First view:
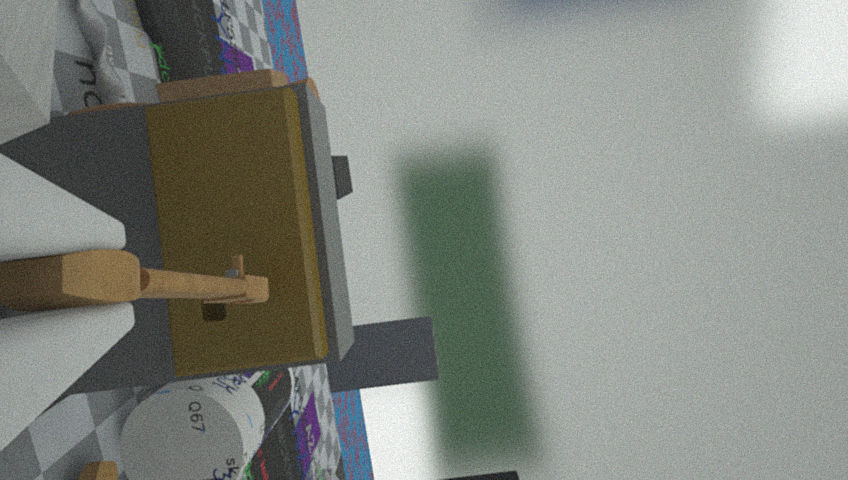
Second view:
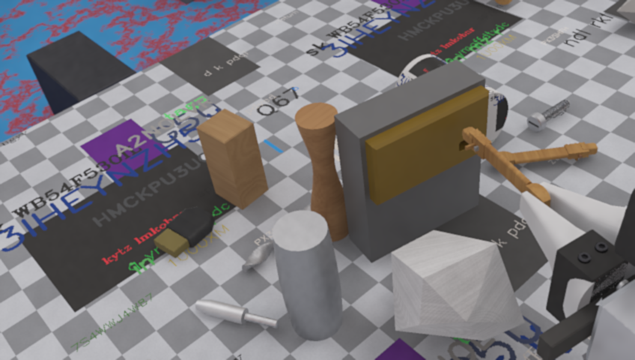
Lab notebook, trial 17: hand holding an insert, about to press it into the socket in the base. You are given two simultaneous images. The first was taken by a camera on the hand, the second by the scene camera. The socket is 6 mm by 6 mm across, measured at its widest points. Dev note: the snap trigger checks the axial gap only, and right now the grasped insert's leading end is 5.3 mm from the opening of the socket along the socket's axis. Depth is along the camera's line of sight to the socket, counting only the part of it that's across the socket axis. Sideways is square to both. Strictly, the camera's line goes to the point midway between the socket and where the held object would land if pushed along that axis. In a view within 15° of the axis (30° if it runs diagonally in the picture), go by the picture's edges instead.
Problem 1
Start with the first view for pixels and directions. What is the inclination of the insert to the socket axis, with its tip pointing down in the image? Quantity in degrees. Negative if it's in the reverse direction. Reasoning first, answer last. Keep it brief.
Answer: Tip at [257, 290]
50 mm back along its center line: [99, 281]
If it were straight, that would be at [85, 343]
The difference has a component of 54.9 px up in the image
At about 8.8 px/mm, that's 54.9 / 8.8 = 6.2 mm
Its tail end leans asin(6.2 / 50) = 7° that way, so its tip points down in the image
Answer: 7
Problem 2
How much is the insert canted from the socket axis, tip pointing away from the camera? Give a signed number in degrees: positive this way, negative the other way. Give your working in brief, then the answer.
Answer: Tip at [257, 290]
50 mm back along its center line: [99, 281]
If it were straight, that would be at [85, 343]
The difference has a component of 27.8 px towards the camera
At about 8.71 px/mm, that's 27.8 / 8.71 = 3.2 mm
Its tail end leans asin(3.2 / 50) = 4° that way, so its tip points away from the camera
Answer: 4
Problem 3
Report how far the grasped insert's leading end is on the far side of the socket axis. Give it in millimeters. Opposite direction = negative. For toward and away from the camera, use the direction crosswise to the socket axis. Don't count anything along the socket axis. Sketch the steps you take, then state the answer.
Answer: The first view: tip at [257, 290], socket at [213, 308]
The second view: tip at [466, 131], socket at [464, 145]
Let g be the gap along the axis, d the offset away from the first view's camera, and s the offset downward in the first view
s ≈ -0.8 mm
In the first view it looks -9.6 mm out along the axis: 0.46 g + 0.89 d + 0.01 s = -9.6
In the second view it looks -2.9 mm out along the axis: 0.81 g + 0.52 d + 0.27 s = -2.9
Solving: g = 5.4 mm, d = -13.6 mm
Answer: -13.6
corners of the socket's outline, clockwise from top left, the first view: [199, 297], [223, 294], [226, 319], [202, 322]
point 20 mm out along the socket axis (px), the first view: [162, 325]
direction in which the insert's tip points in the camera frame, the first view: [0.00, 0.16, 0.99]
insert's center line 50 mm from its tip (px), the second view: [532, 193]
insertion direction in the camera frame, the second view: [-0.50, -0.54, 0.68]
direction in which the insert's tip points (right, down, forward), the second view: [-0.38, -0.56, 0.74]
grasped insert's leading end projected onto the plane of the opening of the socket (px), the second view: [459, 126]
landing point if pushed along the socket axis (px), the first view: [265, 287]
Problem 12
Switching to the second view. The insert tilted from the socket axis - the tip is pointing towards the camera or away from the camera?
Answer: away
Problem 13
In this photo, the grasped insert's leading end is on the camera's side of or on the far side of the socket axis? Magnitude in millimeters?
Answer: camera's side, 12.3 mm
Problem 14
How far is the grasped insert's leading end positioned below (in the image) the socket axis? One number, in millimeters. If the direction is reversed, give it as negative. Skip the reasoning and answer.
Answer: -5.7
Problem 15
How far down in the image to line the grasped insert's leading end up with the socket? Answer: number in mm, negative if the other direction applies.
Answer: 5.7
